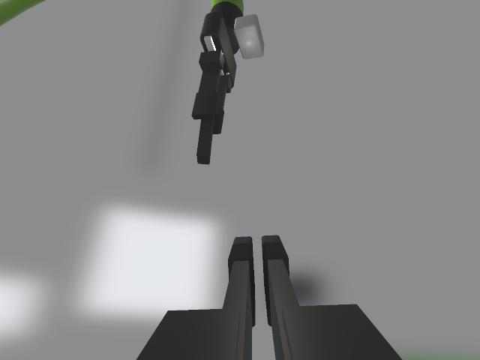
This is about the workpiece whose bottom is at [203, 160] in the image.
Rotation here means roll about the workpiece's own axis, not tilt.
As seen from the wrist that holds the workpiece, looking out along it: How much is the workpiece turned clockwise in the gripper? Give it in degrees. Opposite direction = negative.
-16
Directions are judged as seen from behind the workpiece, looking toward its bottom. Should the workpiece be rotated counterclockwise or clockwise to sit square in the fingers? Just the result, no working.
Clockwise
